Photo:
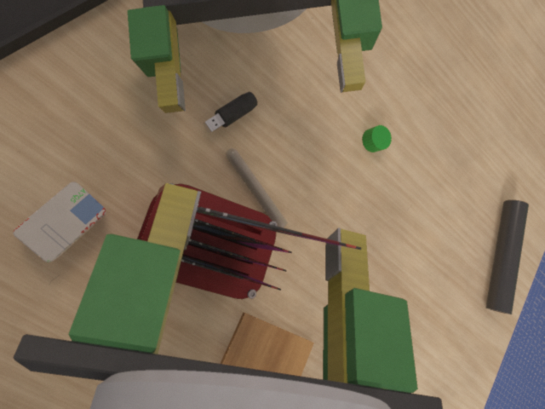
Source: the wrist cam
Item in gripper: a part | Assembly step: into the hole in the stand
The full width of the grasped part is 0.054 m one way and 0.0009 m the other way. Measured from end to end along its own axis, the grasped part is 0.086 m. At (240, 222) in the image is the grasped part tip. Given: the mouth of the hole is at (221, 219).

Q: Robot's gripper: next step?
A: Swing the part's rear end 10° further from the camera, pivoting on its leading end. Twist it 5° clockwise, as seen from its rear end. Move the part 2 mm toward the top of the picture and 2 mm nearer to the camera. Then push it straight in.
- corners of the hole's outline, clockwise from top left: (179, 201), (261, 231), (260, 234), (177, 205)
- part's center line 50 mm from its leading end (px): (260, 225)
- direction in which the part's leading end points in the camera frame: [-0.24, 0.02, 0.97]
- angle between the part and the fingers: 60°
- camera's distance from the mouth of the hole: 22.8 cm
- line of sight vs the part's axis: 9°
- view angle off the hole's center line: 16°
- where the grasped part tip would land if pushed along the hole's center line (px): (224, 222)
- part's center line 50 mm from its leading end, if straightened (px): (279, 221)
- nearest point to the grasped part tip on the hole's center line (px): (237, 218)
